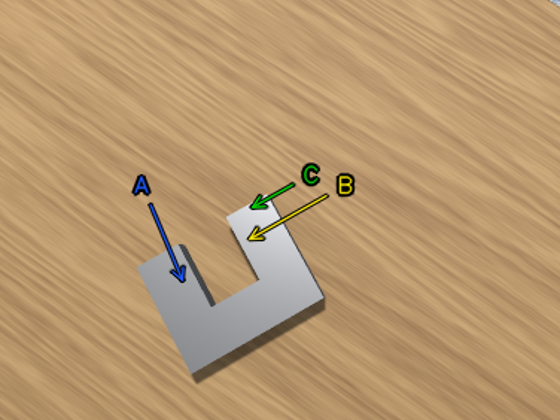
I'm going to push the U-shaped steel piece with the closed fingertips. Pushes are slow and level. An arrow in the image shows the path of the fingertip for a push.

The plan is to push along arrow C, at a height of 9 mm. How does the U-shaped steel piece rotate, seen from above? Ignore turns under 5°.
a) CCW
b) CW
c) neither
a
